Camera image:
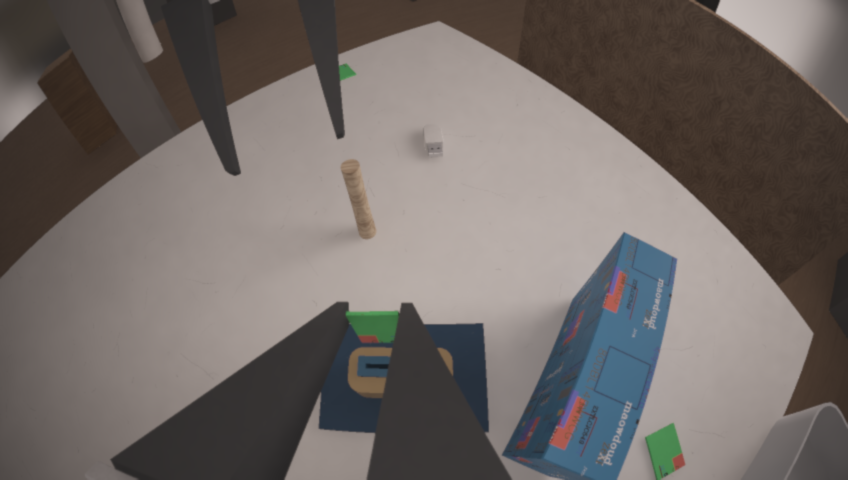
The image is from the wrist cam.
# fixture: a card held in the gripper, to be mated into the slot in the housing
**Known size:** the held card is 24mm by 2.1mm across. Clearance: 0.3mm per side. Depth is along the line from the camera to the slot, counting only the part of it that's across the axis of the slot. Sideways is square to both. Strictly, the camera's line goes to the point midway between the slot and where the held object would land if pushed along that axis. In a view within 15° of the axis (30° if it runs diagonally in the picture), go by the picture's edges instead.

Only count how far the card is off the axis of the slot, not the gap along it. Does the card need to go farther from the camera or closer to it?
Closer to the camera, by 11 mm.

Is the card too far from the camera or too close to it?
Too far from the camera, by 11 mm.

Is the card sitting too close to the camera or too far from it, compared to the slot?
Too far

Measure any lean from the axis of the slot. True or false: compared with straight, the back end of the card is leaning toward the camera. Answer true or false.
false
